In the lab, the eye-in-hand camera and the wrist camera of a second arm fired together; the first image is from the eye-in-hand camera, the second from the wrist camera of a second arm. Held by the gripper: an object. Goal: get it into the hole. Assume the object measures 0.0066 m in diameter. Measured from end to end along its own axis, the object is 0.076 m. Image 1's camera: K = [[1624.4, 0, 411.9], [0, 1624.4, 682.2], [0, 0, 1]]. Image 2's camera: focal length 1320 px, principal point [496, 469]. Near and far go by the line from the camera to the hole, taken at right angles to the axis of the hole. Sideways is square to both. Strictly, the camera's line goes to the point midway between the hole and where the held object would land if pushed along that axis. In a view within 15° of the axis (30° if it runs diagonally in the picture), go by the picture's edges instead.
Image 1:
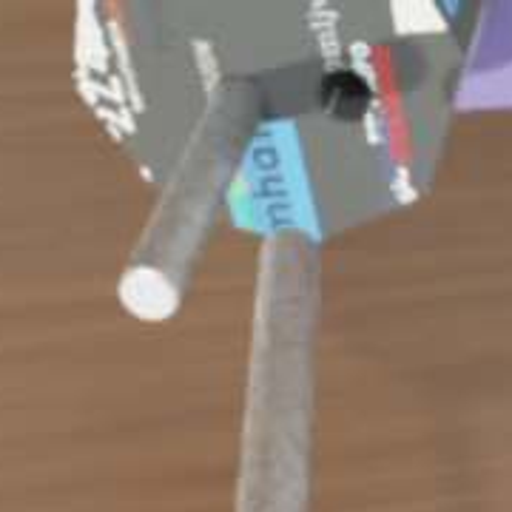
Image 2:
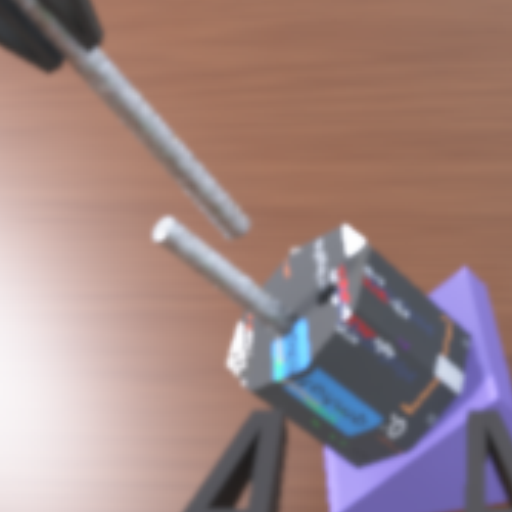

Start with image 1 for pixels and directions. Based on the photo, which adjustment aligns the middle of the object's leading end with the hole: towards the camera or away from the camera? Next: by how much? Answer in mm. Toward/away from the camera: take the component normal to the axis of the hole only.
towards, 2.5 mm

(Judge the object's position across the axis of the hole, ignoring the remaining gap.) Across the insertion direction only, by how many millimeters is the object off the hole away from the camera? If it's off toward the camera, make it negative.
+2.5 mm

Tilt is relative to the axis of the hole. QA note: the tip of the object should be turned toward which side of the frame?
Right

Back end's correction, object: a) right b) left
b
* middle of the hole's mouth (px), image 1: [345, 97]
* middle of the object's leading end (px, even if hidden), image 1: [291, 249]
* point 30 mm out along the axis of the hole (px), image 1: [288, 239]
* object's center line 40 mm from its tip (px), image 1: [271, 502]
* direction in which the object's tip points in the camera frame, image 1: [0.00, -0.78, 0.63]
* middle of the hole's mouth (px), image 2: [326, 293]
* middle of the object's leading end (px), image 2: [239, 230]
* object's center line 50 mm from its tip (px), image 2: [91, 64]
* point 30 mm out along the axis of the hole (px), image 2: [235, 218]
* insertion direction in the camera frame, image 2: [0.62, 0.50, 0.61]
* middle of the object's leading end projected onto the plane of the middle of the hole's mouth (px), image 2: [325, 300]
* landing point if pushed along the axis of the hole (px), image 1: [344, 116]
